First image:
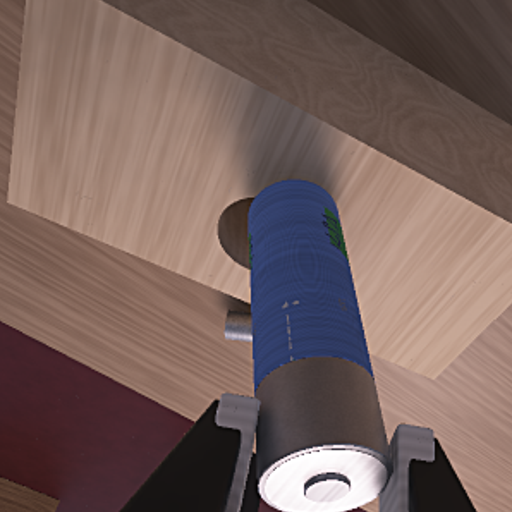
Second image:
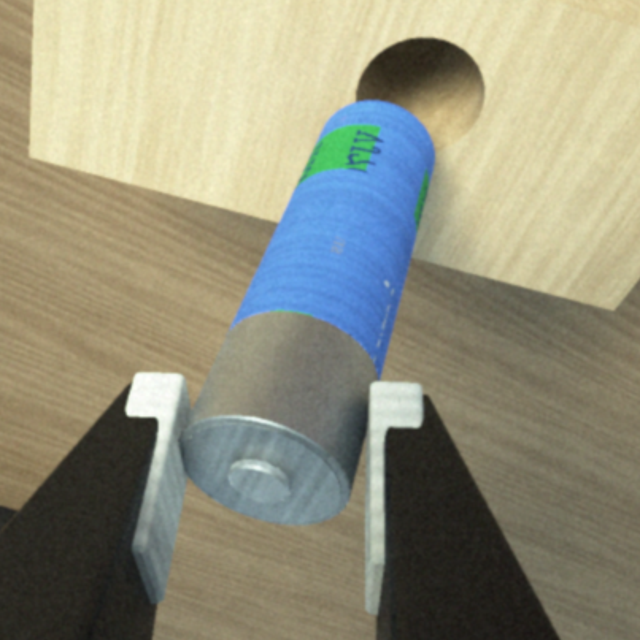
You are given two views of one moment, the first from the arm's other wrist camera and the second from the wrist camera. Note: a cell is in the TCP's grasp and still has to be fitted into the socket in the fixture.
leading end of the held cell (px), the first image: (293, 219)
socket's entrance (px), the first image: (262, 237)
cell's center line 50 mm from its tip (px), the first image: (314, 384)
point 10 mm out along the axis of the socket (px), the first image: (255, 262)
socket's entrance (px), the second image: (419, 99)
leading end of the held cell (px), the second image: (376, 153)
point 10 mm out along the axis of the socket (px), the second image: (422, 129)
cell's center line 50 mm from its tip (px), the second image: (305, 353)
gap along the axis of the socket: 3.0 mm
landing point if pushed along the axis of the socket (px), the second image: (376, 144)
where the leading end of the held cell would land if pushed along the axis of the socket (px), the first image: (295, 212)

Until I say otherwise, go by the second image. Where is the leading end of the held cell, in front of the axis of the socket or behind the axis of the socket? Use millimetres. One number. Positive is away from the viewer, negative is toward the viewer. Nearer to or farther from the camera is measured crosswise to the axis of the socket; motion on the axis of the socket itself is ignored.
8.2

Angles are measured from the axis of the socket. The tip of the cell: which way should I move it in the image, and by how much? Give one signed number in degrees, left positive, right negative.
11°

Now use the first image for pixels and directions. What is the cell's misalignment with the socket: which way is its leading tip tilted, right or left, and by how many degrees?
Left, 11 degrees

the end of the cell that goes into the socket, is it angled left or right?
left
